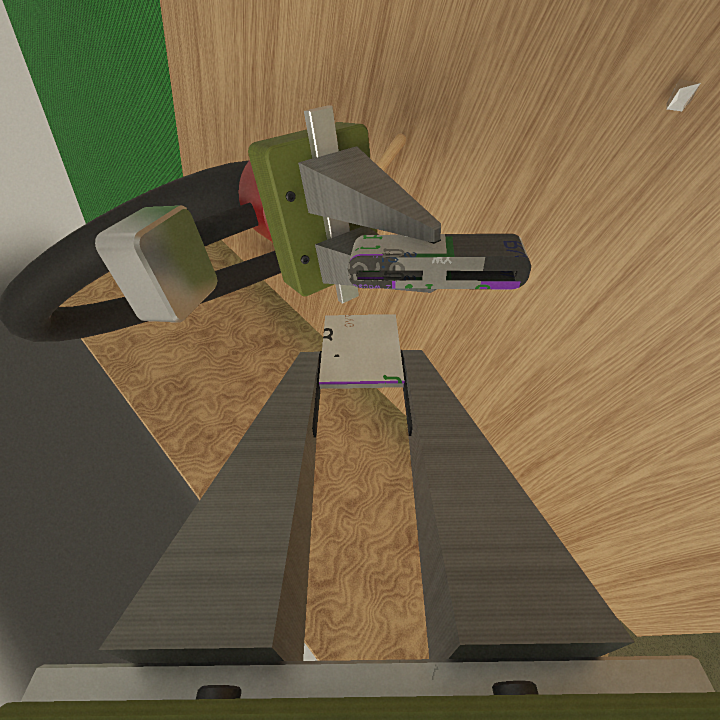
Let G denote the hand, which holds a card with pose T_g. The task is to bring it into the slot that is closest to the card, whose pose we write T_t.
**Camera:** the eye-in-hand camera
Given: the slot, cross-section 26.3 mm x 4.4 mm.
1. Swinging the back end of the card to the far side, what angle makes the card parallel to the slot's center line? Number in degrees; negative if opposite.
1

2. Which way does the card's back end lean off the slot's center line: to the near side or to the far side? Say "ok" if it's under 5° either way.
ok

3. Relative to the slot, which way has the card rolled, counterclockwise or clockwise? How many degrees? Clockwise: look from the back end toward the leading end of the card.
3° clockwise

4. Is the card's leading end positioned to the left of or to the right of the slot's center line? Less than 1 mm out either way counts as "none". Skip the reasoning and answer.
Left

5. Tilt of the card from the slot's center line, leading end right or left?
Left

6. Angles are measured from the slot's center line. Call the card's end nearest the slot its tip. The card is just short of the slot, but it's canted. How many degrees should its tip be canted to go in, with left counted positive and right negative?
-8°
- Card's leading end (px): (360, 316)
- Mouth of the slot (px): (389, 275)
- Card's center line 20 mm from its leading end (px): (361, 356)
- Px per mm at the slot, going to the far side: 2.2
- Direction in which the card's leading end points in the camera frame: [-0.01, -0.69, 0.72]
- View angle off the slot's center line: 32°
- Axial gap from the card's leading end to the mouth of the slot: 29.4 mm
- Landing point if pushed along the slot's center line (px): (369, 271)
